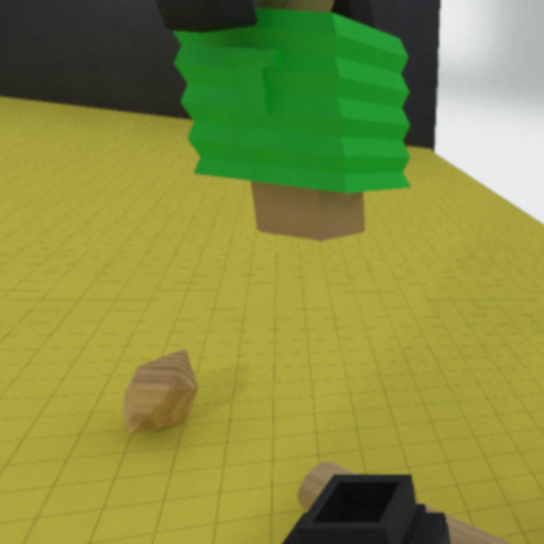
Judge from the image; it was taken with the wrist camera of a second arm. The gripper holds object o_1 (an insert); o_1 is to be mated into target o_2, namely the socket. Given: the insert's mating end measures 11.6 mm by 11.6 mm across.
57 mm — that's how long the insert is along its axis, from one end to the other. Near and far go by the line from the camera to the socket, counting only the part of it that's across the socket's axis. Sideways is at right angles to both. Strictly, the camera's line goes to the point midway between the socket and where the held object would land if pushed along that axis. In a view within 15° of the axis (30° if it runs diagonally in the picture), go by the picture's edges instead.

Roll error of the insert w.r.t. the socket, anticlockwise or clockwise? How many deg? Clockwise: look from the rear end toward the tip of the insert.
13° clockwise
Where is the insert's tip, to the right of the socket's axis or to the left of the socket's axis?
right
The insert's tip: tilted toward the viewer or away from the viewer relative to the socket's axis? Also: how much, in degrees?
0°
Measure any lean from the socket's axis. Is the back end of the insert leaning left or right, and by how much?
Right, 6°
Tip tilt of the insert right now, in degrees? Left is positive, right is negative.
+6°
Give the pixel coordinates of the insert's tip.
[313, 232]
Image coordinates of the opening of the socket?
[357, 499]
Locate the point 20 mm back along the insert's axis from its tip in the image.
[301, 100]
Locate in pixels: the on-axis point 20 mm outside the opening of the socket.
[339, 415]
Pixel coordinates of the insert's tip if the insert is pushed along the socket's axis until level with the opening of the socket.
[368, 496]
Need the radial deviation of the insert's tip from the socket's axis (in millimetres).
2.1
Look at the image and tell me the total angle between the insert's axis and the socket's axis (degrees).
6
